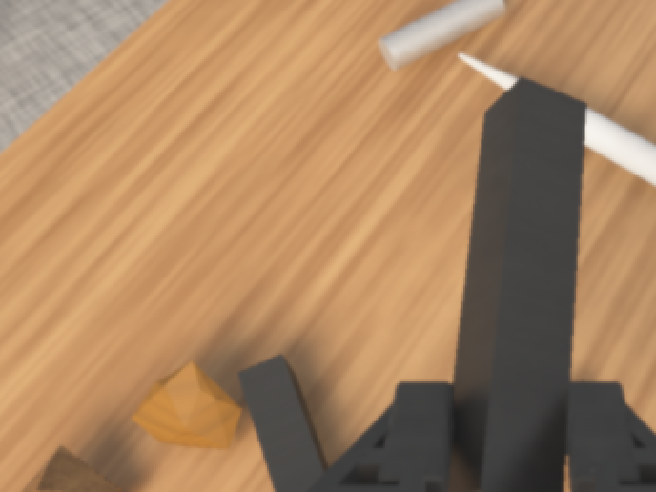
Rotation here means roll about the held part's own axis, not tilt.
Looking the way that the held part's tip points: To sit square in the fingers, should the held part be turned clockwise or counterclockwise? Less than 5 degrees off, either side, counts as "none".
counterclockwise
